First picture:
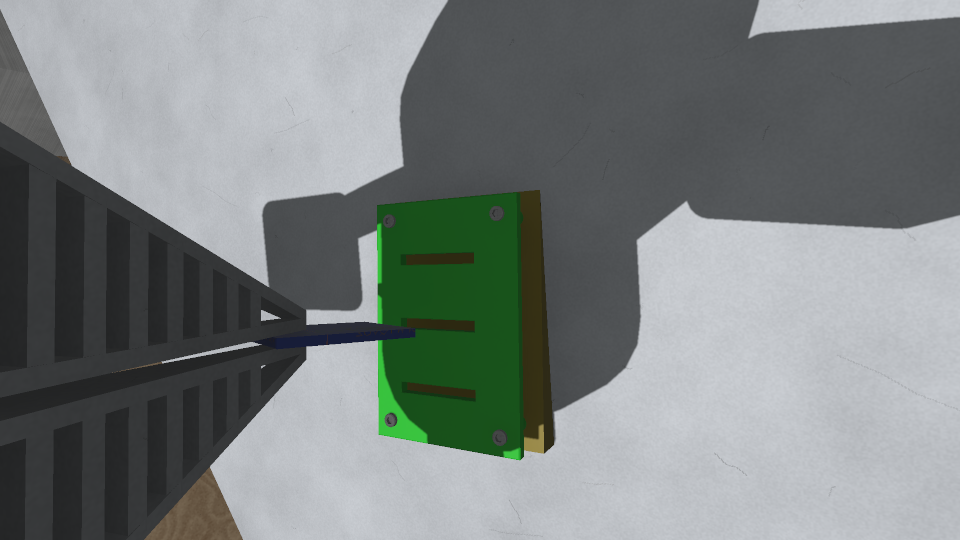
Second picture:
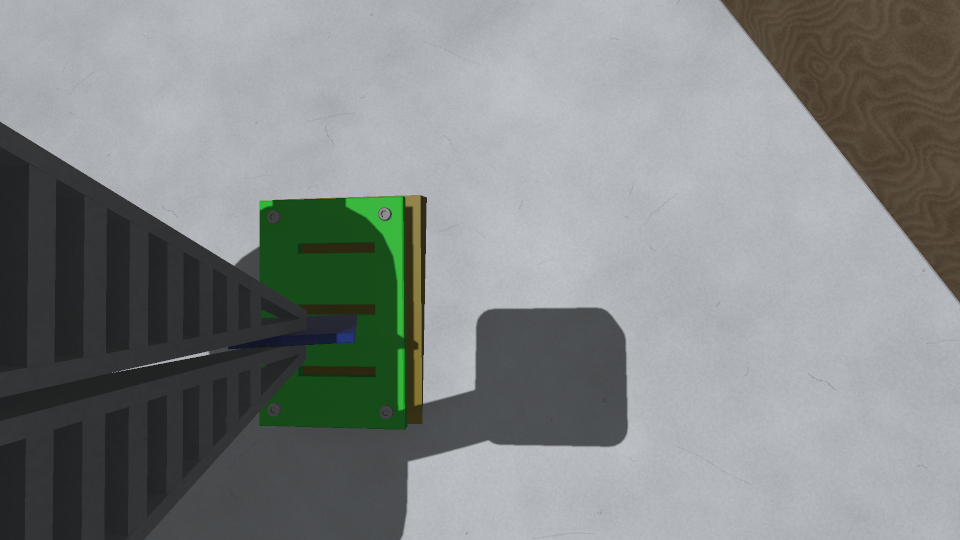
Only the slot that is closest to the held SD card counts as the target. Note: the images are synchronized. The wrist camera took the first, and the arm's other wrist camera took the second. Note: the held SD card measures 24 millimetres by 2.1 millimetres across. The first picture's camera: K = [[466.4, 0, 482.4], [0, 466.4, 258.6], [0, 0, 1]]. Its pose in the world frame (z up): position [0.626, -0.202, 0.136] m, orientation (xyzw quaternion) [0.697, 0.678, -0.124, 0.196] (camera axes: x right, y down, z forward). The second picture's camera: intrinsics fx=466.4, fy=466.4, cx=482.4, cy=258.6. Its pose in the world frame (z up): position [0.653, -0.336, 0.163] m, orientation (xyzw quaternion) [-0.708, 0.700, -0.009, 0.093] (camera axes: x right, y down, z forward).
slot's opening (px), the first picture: (436, 324)
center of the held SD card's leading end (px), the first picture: (388, 328)
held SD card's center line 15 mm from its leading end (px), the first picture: (332, 332)
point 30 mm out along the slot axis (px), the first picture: (367, 339)
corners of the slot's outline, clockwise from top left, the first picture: (400, 318), (474, 321), (474, 332), (400, 328)
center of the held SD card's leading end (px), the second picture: (311, 319)
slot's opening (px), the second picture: (335, 309)
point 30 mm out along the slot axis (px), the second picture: (283, 319)
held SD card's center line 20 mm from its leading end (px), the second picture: (301, 331)
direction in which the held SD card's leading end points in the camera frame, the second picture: [-0.24, -0.01, 0.97]
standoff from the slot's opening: 19.6 mm
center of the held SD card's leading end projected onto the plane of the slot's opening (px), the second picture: (341, 313)
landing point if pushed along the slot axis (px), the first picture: (430, 321)
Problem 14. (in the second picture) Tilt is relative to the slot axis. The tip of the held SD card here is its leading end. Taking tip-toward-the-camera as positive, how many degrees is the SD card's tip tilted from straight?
-19.9 degrees
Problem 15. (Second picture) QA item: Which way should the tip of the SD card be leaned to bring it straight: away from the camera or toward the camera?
The tip should be leaned 19.9° toward the camera.
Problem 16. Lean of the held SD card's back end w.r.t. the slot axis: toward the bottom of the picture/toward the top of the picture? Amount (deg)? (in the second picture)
down, 5.8 deg
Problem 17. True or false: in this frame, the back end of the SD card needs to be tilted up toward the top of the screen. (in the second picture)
True
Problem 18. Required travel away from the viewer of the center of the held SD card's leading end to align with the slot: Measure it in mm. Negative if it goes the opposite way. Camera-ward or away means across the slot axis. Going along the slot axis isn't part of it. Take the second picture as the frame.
1.6
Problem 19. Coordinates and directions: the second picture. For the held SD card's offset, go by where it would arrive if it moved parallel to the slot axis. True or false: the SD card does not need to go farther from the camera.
False
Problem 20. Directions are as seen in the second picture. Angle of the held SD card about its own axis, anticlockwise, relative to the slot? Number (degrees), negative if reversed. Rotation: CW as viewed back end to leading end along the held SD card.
0.0
